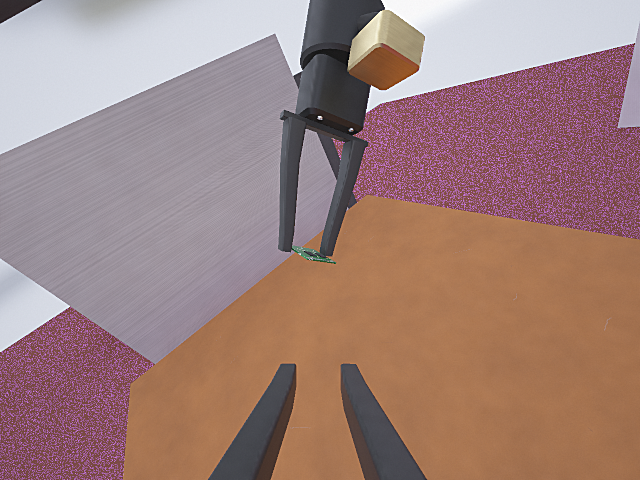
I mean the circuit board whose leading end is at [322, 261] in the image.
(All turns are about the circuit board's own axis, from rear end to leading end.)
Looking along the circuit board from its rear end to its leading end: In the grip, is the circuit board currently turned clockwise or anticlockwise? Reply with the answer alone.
anticlockwise
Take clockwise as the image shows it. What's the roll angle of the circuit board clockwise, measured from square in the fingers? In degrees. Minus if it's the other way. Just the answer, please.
5
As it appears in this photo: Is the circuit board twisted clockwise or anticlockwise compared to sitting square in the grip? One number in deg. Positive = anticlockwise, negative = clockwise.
-5
